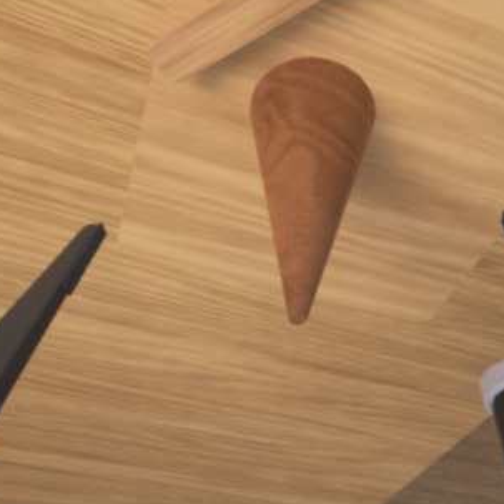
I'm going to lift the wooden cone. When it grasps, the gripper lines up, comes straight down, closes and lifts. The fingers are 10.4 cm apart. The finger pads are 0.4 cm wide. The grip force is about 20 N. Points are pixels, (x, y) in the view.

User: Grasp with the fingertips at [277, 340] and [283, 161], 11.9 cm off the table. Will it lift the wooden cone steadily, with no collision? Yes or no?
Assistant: No
